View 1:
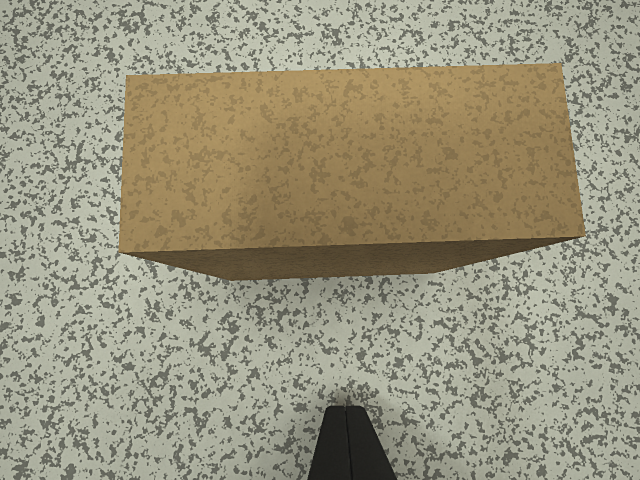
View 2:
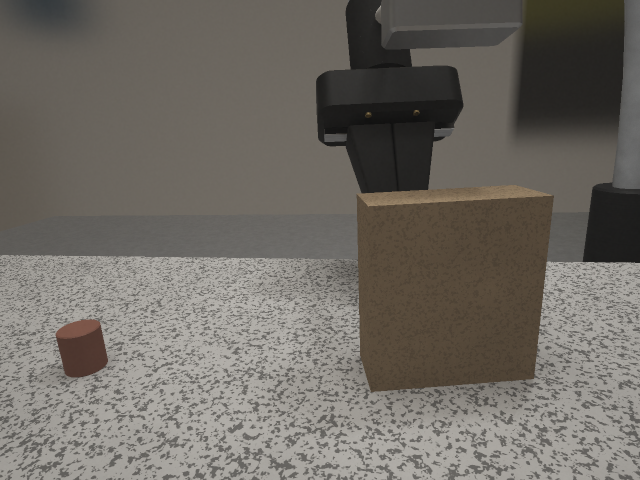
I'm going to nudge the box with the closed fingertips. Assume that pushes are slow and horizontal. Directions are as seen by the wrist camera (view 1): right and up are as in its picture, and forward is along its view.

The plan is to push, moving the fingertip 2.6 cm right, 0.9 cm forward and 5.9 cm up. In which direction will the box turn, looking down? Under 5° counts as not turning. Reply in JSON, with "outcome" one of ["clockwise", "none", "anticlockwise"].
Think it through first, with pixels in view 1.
The push goes from (344, 411) to (414, 242).
In view 1, it goes mostly up.
The center of mass is at (336, 211). Projected to the push's height, it's at (332, 229).
The push's line passes right of the center of mass.
Pushing up, right of the center of mass, turns it counterclockwise.
Answer: {"outcome": "anticlockwise"}
